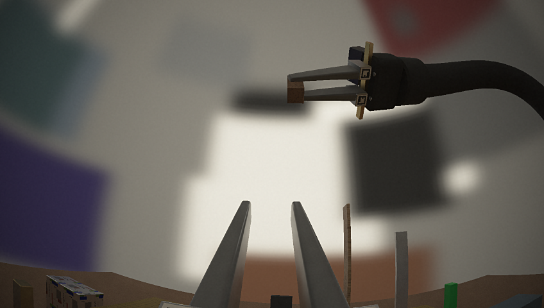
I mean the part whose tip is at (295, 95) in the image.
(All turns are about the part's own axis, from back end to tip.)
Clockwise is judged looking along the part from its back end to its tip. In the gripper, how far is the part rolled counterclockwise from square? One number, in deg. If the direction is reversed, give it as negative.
1
